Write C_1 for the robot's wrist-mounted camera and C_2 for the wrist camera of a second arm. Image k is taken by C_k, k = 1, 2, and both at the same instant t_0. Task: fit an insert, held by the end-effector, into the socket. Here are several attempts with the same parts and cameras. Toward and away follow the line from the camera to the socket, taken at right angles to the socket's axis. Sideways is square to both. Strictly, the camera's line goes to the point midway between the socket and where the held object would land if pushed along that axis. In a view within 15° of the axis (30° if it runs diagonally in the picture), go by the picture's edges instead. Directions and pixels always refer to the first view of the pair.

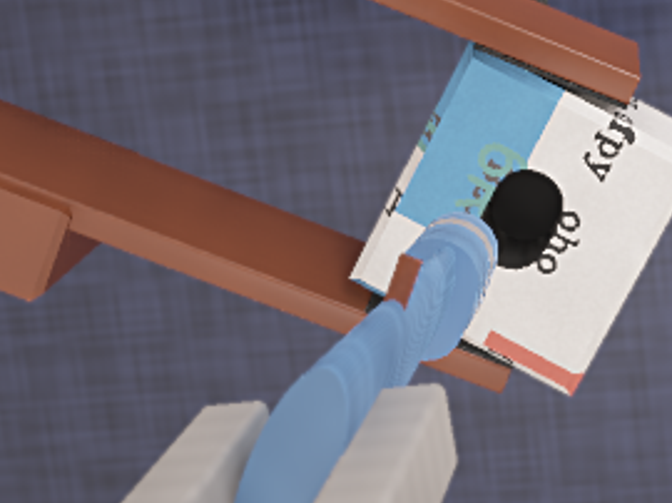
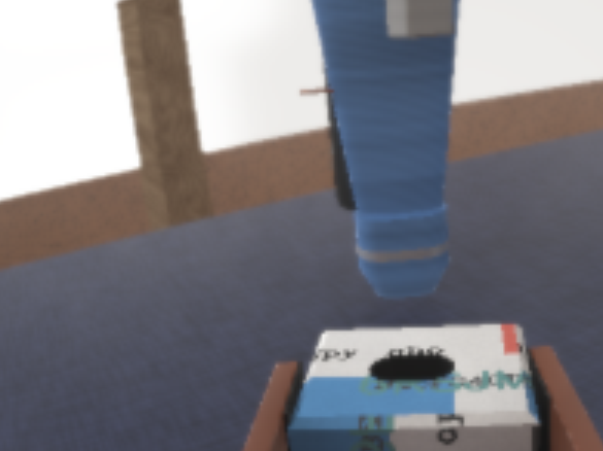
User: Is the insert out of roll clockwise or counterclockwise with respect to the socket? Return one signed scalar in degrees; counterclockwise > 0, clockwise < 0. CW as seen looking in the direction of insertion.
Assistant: 8
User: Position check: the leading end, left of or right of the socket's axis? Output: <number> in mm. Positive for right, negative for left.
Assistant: -5
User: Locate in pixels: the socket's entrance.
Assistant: (519, 219)
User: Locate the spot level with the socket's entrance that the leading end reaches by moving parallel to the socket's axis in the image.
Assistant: (490, 207)

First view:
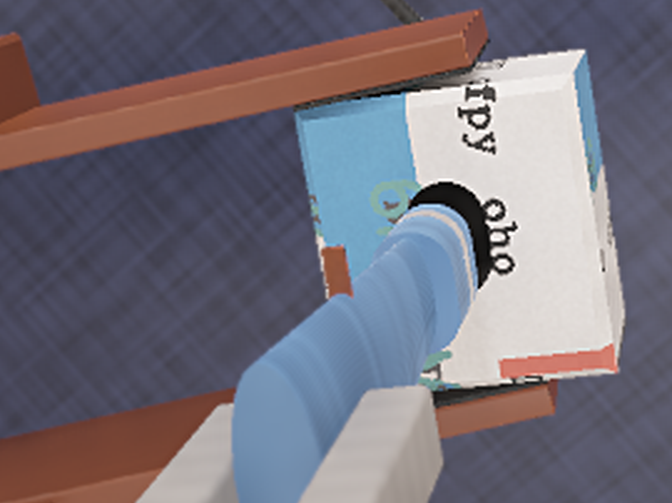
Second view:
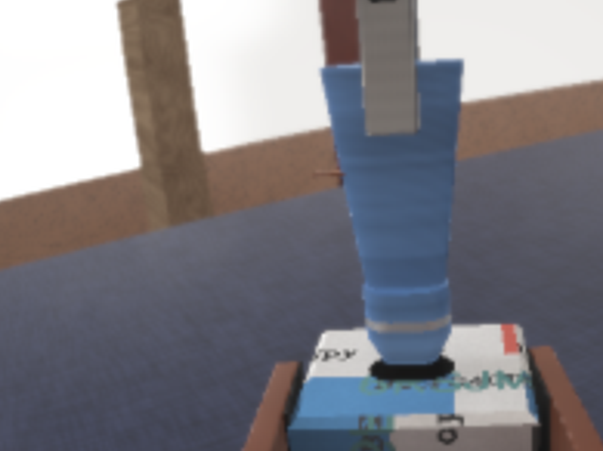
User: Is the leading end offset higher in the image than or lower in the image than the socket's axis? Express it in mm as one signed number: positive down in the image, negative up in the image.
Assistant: 0
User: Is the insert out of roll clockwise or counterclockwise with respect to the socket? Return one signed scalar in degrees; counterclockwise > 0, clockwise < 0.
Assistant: 0
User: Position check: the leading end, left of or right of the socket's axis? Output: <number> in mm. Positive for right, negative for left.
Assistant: 0
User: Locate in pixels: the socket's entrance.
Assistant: (449, 239)
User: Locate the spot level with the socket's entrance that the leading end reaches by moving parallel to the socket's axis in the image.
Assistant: (449, 239)

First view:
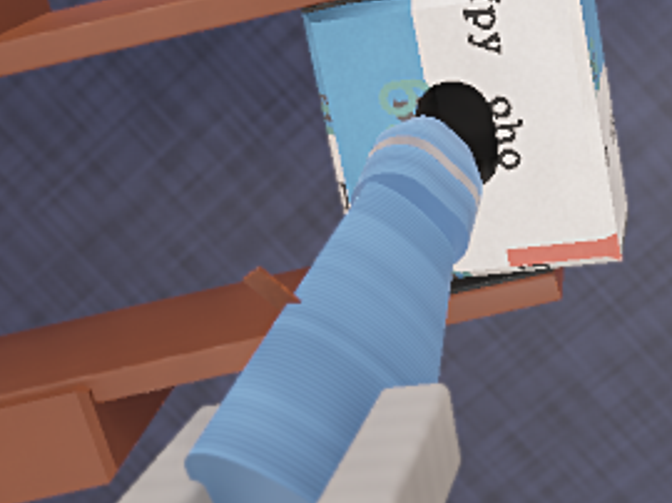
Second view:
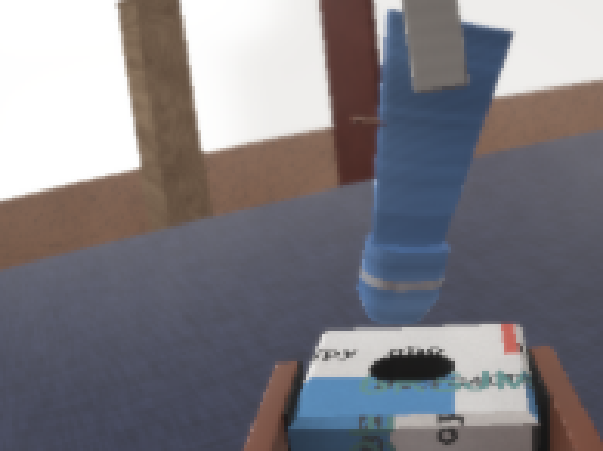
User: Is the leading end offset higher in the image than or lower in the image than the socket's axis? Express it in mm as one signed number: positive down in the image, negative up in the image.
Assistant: -2
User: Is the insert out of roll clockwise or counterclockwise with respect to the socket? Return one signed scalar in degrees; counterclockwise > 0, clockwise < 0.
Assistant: 30
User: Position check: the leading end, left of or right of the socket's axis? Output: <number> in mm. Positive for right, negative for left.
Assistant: 0
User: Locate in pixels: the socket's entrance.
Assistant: (457, 136)
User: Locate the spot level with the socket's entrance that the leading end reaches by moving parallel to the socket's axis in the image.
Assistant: (455, 118)

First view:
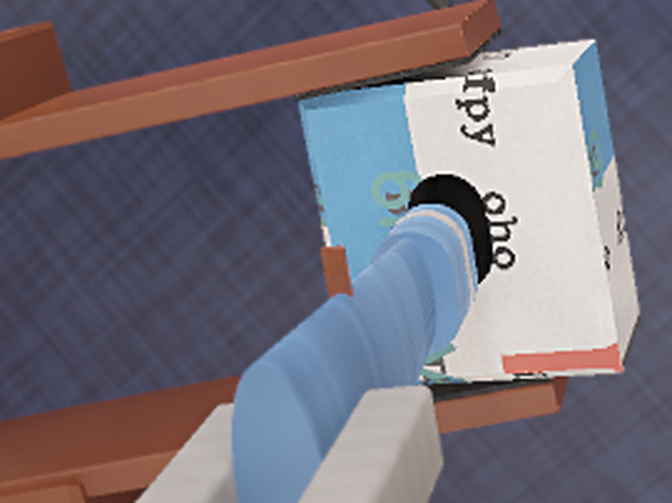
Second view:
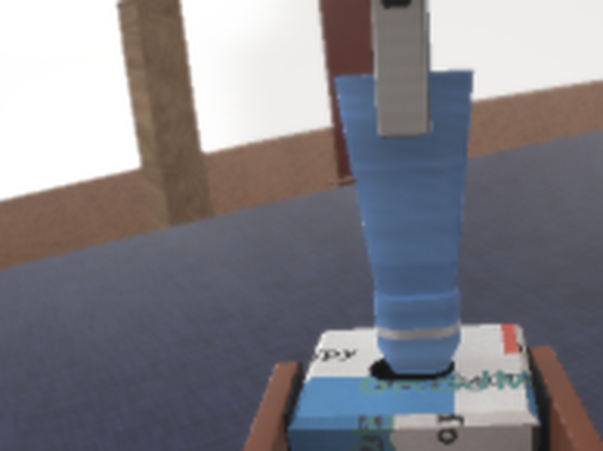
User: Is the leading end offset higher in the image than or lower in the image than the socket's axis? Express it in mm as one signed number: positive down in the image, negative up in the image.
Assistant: 2
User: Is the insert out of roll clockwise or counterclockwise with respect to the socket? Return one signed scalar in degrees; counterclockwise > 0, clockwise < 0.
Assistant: -1
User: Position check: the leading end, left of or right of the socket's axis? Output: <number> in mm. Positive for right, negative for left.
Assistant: -1
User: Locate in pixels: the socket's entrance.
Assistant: (450, 232)
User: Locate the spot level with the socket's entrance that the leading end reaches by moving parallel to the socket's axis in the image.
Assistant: (446, 245)

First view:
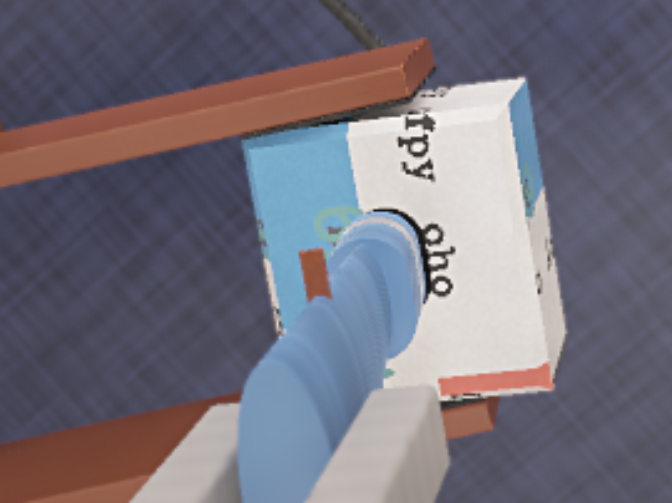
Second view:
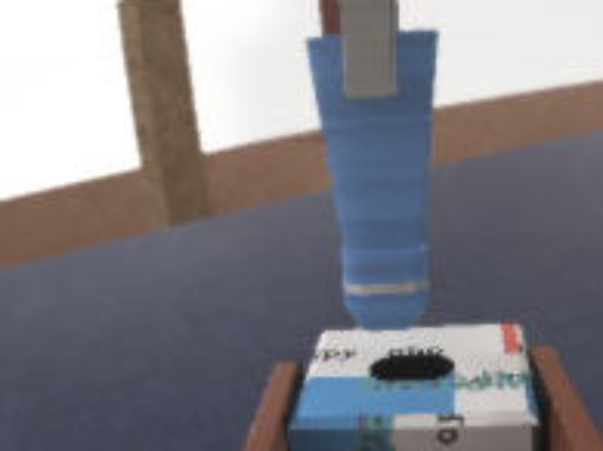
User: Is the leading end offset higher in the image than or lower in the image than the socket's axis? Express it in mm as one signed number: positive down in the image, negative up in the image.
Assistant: -4
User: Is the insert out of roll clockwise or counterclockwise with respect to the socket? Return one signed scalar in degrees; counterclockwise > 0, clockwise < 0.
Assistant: 0
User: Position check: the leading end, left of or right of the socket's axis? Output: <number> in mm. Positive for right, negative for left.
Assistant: 2
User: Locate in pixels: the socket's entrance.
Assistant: (390, 263)
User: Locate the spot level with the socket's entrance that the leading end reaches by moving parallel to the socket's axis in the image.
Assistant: (404, 233)
